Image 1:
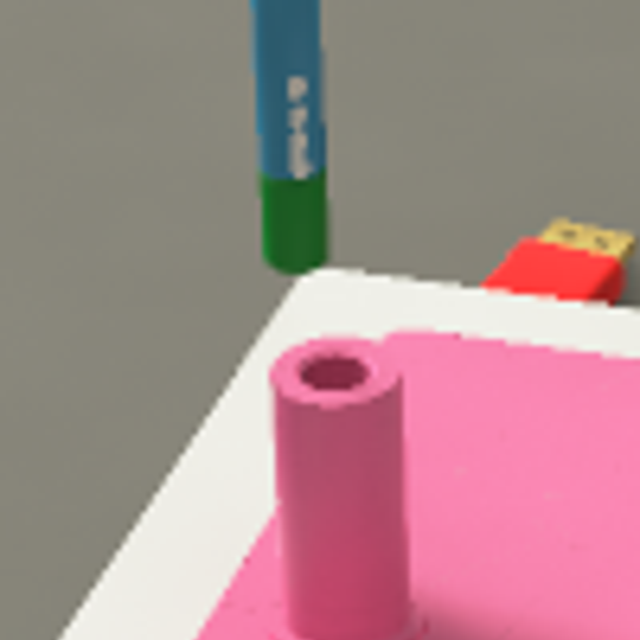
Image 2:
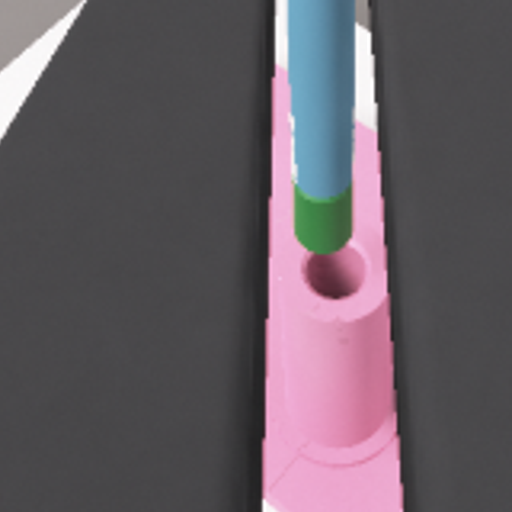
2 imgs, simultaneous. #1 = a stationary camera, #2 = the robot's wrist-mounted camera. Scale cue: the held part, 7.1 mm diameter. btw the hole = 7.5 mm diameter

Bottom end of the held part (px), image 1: (297, 264)
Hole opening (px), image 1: (335, 370)
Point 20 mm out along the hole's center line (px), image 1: (328, 210)
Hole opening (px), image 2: (336, 267)
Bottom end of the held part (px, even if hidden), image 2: (323, 231)
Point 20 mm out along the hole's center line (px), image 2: (334, 174)
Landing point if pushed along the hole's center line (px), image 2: (325, 292)
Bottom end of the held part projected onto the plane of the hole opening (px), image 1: (303, 370)
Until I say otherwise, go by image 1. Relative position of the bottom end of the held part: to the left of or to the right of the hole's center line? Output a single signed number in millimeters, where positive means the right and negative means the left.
-3.5
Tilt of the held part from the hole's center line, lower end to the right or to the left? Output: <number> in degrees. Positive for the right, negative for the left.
0
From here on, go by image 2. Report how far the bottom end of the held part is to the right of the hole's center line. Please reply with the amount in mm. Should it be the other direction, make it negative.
-1.4
